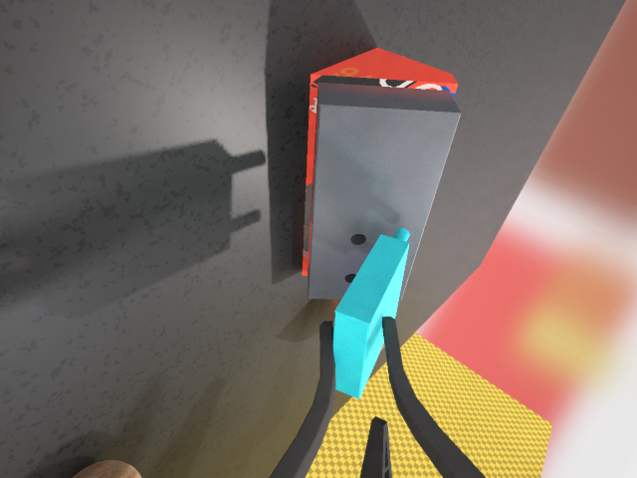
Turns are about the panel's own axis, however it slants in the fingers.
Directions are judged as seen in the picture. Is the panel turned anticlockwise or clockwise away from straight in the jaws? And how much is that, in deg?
8 degrees clockwise

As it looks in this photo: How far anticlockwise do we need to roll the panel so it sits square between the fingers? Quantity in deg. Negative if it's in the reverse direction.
8

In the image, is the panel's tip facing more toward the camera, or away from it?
away

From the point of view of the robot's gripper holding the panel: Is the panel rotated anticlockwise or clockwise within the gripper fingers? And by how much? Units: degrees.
8 degrees clockwise
